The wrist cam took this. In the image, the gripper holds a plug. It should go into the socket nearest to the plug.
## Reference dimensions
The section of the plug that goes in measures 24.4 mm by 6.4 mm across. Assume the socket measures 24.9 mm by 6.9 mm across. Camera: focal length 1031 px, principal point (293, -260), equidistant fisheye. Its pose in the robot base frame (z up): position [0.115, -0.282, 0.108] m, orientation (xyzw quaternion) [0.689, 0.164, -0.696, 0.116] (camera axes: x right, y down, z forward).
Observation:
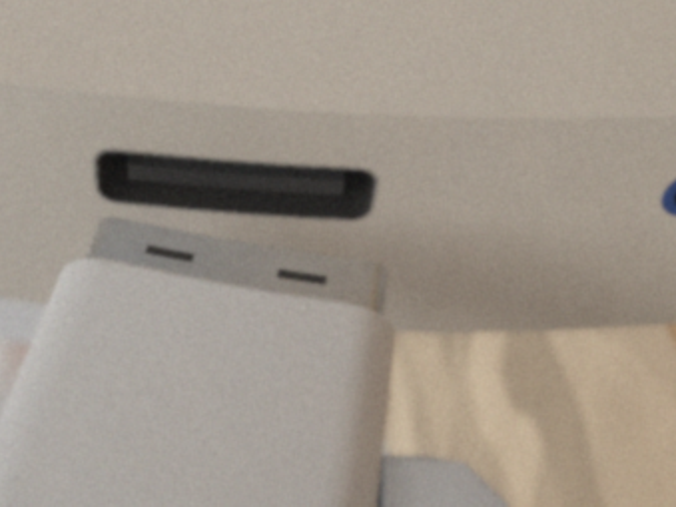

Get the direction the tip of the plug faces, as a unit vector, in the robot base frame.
[-0.99, -0.02, -0.13]

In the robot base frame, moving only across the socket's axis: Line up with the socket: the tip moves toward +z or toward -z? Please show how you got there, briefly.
Move to the right ≈ -1.1 mm, along [0.00, -0.02, -1.00]
Move further from the camera ≈ -0.4 mm, along [0.00, -1.00, 0.02]
z: -1.1 × -1.0 + -0.4 × 0.02 = 1.1 mm
Answer: +z

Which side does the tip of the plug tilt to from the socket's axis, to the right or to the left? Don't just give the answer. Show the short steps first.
Tip at (240, 263)
20 mm back along its center line: (188, 462)
If it were straight, that would be at (224, 469)
The difference has a component of 37.0 px to the left
At about 14.17 px/mm, that's 37.0 / 14.17 = 2.6 mm
Its back end leans asin(2.6 / 20) = 7° that way, so its tip points to the right
Answer: Right

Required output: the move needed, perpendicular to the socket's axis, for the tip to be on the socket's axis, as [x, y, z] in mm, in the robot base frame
[0.0, 0.4, 1.1]

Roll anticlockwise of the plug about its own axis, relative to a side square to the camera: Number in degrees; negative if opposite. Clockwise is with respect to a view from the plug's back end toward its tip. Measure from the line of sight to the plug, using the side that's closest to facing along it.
7

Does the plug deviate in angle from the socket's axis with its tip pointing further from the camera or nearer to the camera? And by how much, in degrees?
1 deg further

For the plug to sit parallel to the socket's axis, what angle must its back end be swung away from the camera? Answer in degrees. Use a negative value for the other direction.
1
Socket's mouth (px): (234, 187)
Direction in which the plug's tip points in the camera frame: [0.15, -0.36, 0.92]
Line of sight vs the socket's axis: 48 deg
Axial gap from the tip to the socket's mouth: 8.5 mm
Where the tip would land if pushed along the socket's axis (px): (246, 191)
